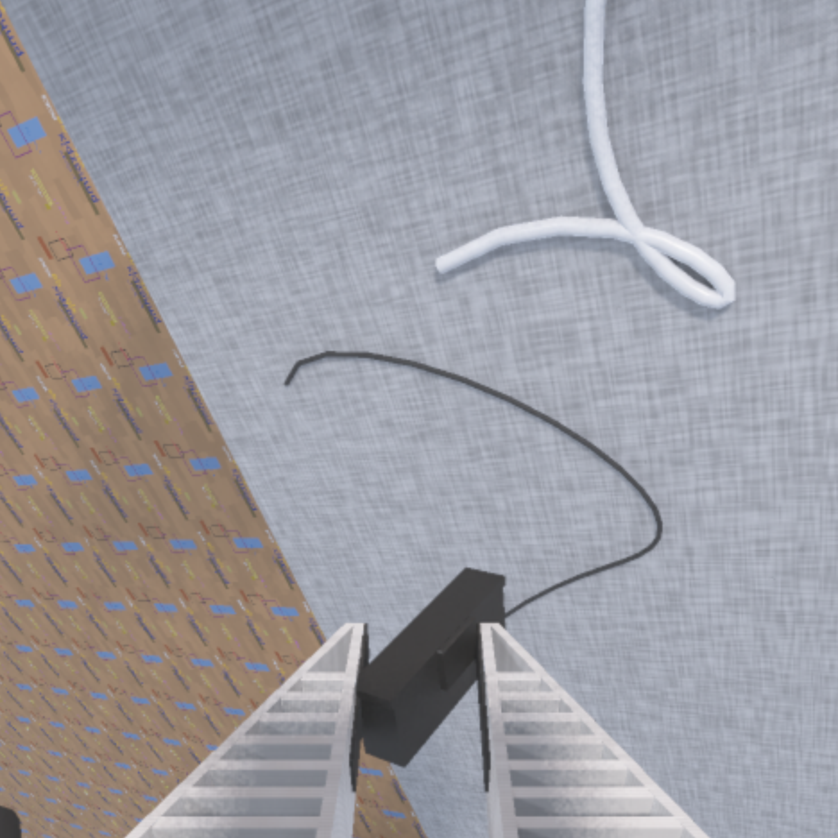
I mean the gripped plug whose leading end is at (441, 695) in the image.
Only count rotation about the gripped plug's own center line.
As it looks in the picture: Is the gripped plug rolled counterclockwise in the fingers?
No
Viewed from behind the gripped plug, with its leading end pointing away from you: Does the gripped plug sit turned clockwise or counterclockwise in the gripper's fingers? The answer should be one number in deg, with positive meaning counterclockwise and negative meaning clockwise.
-31
